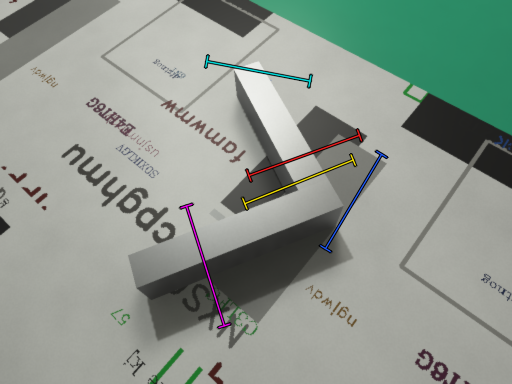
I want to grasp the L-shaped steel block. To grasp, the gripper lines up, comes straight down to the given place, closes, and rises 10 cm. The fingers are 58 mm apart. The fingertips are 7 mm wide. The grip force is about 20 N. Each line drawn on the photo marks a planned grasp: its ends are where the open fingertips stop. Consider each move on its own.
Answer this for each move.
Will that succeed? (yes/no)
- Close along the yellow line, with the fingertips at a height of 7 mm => yes
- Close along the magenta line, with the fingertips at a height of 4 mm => yes
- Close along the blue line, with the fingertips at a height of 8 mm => no
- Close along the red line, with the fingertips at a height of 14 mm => yes
